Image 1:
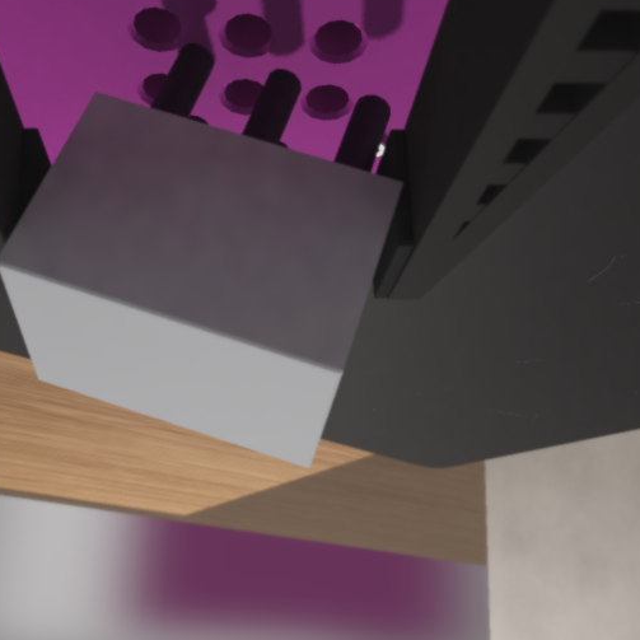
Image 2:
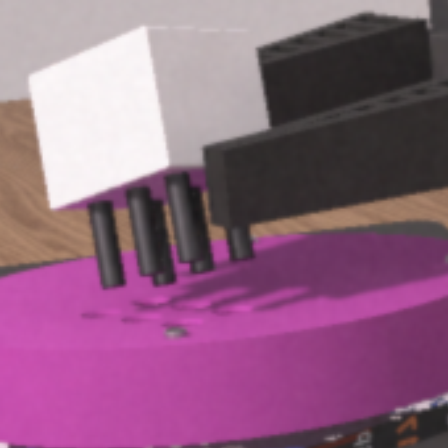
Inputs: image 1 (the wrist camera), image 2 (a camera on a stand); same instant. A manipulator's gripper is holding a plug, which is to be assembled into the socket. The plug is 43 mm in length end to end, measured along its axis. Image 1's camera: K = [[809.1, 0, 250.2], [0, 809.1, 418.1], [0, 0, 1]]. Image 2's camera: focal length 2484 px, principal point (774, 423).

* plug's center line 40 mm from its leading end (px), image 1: (176, 357)
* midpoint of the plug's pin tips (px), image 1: (279, 119)
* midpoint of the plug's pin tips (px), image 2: (178, 273)
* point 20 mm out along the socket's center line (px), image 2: (153, 209)
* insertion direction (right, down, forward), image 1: [0.06, -0.95, 0.30]
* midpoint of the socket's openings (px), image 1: (246, 68)
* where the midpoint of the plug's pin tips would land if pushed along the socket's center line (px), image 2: (183, 314)
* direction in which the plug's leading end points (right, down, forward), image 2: [0.18, 0.98, -0.04]
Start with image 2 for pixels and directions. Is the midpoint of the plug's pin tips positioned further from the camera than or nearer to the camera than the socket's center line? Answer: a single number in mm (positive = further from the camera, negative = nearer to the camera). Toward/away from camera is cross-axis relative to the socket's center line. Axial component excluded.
-4.0
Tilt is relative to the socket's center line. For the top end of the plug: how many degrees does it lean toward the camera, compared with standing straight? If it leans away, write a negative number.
-17.6°
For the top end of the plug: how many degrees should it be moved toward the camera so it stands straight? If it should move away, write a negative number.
+17.6°
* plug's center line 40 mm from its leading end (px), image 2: (142, 67)
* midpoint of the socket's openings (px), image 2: (166, 311)
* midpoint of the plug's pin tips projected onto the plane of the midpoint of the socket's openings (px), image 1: (282, 71)
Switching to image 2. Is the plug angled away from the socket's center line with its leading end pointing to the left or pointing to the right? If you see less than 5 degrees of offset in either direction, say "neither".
neither
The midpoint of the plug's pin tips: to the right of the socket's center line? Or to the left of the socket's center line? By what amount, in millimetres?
right, 3.0 mm
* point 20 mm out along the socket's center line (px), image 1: (237, 193)
